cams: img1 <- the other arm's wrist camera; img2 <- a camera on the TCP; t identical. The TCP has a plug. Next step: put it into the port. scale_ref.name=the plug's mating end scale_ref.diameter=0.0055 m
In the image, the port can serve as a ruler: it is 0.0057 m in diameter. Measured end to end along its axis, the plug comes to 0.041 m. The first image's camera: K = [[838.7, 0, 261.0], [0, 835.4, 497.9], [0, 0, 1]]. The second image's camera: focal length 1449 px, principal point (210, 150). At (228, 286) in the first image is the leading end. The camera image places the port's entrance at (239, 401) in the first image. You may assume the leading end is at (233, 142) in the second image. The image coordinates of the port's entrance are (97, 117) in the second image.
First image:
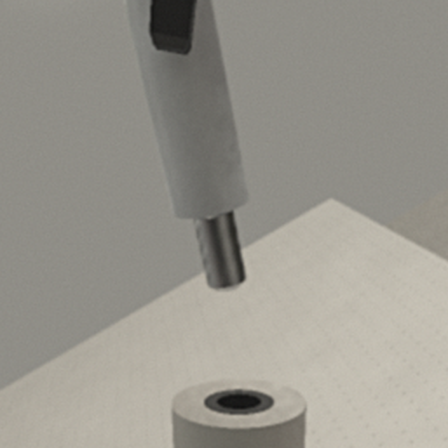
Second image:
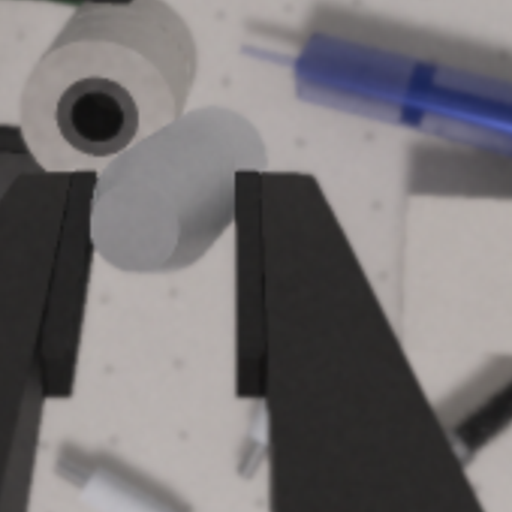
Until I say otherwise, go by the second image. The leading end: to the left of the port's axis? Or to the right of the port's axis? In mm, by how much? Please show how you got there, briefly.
Leading end at (233, 142), port at (97, 117)
Gap along the axis ≈ 10.9 mm
Pushed straight in, it lands at (241, 107)
Its miss has a component of 132.2 px to the right
Scale that way ≈ 9.38 px/mm
Offset = 132.2 / 9.38 = 14.1 mm
Answer: 14.1 mm right

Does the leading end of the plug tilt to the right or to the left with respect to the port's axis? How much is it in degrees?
9° right

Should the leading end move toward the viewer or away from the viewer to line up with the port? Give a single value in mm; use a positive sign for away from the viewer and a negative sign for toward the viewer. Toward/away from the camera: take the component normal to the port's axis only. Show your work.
The second image: leading end at (233, 142), port at (97, 117)
The first image: leading end at (228, 286), port at (239, 401)
Let g be the gap along the axis, d the offset away from the second image's camera, and s the offset to the right in the second image
s ≈ 14.1 mm
In the second image it looks -3.9 mm out along the axis: 0.36 g + 0.93 d - 0.12 s = -3.9
In the first image it looks 15.8 mm out along the axis: 0.93 g - 0.12 d + 0.34 s = 15.8
Solving: g = 11.0 mm, d = -6.6 mm
Answer: +6.6

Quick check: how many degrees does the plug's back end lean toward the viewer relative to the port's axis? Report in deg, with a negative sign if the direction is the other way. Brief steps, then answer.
Leading end at (233, 142)
30 mm back along its center line: (168, 199)
If it were straight, that would be at (205, 270)
The difference has a component of 50.4 px toward the viewer
At about 11.52 px/mm, that's 50.4 / 11.52 = 4.4 mm
Its back end leans asin(4.4 / 30) = 8° that way, so its leading end points away from the viewer
Answer: +8

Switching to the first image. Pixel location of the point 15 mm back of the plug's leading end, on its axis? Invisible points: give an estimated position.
(204, 174)

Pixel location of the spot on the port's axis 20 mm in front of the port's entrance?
(238, 240)

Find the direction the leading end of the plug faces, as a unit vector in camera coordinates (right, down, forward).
[0.18, 0.82, 0.54]

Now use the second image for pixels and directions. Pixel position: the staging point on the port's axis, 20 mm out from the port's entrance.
(62, 185)

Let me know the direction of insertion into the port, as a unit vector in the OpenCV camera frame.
[0.09, -0.34, 0.93]

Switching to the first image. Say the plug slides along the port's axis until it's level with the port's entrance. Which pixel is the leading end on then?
(229, 362)

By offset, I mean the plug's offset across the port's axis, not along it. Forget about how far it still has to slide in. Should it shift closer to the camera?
Yes

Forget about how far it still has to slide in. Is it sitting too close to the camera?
No
